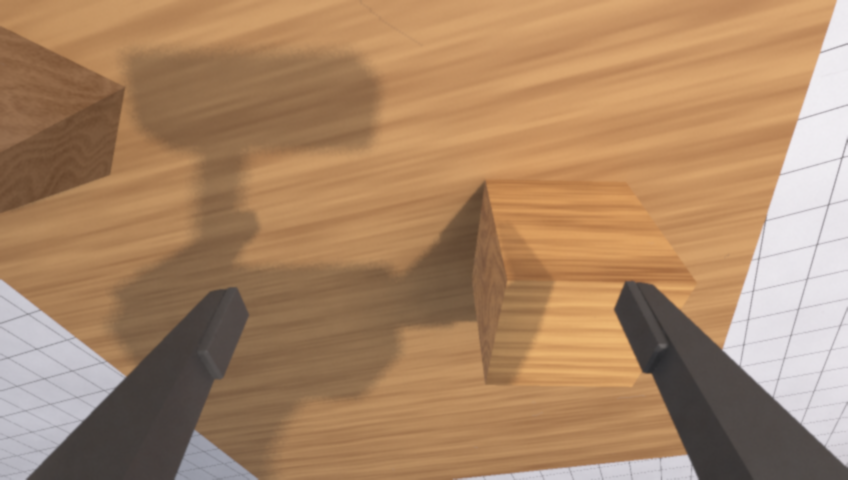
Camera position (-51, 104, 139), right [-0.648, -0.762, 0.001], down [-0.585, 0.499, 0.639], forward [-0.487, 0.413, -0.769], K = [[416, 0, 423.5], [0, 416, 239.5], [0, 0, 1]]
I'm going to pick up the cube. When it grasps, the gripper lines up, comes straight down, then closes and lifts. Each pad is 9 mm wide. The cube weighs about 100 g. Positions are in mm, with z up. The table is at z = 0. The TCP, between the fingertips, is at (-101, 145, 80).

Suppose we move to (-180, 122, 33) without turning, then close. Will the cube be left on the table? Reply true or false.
true
